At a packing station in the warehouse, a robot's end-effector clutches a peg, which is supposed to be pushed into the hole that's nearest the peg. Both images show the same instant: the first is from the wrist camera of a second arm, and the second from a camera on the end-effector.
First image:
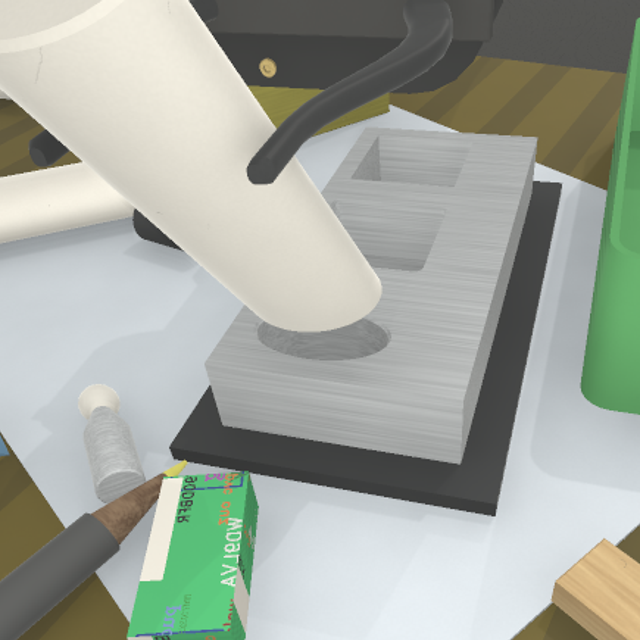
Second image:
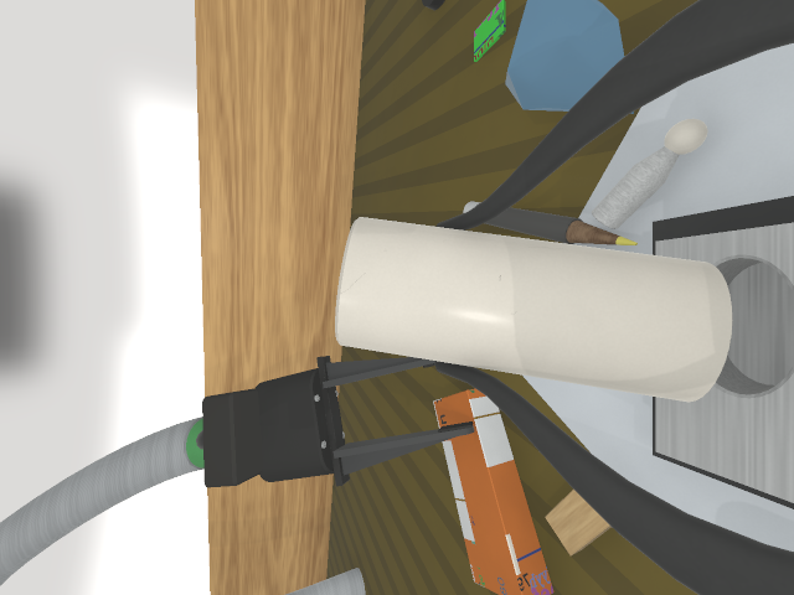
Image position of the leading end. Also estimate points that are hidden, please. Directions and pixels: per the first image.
[315, 295]
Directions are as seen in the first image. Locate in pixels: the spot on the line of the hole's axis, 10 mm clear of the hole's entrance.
[317, 305]
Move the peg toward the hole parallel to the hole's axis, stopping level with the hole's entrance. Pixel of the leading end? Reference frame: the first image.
[321, 340]
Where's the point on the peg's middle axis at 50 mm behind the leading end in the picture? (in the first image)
[224, 194]
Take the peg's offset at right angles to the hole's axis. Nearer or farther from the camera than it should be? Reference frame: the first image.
nearer
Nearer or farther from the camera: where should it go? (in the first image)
farther
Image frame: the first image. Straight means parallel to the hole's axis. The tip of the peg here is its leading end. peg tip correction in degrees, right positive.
-20
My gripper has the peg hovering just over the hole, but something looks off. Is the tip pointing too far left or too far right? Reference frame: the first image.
Too far right.
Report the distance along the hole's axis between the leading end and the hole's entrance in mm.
16.6 mm
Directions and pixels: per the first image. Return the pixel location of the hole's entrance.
[321, 332]
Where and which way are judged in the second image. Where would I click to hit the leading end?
[695, 331]
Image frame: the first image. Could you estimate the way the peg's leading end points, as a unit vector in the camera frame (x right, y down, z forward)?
[0.32, 0.26, 0.91]
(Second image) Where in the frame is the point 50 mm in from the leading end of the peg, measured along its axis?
[525, 306]
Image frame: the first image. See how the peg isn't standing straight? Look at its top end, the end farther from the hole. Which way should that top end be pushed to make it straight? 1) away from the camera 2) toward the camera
1
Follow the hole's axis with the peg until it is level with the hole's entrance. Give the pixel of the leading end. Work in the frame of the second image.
[720, 329]
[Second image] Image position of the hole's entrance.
[737, 326]
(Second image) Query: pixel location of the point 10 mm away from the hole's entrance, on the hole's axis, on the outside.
[723, 327]
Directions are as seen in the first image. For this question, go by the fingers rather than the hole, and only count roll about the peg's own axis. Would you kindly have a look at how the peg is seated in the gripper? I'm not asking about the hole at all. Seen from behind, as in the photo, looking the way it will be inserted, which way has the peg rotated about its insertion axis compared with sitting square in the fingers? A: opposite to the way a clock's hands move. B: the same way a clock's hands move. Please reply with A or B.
A
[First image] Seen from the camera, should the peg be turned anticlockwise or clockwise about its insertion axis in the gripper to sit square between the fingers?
Clockwise
